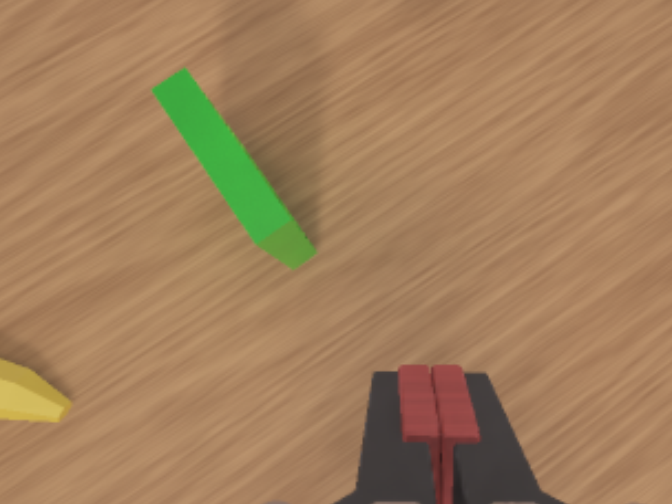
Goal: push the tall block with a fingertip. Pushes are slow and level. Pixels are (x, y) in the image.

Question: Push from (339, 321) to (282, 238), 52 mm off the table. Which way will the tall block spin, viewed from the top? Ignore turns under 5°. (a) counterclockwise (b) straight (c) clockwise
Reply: b

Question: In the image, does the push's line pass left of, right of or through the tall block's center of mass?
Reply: Through it

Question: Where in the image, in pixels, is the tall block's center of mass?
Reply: (247, 184)

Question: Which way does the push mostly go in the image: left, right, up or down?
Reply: up
